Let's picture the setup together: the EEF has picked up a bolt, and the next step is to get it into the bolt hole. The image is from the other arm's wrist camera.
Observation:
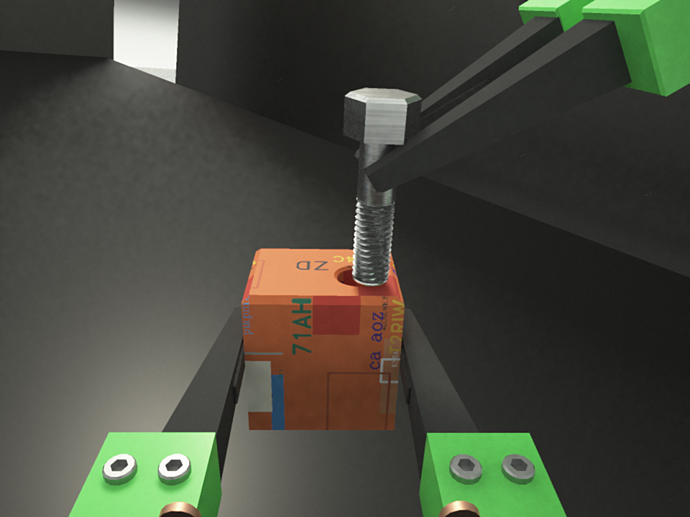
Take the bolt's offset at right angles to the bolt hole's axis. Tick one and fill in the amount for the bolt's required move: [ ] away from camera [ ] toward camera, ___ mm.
Away from camera, 3.5 mm
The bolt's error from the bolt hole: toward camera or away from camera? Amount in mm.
Toward camera, 3.5 mm.
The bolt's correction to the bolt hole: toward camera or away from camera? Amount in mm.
Away from camera, 3.5 mm.
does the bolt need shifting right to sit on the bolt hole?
no
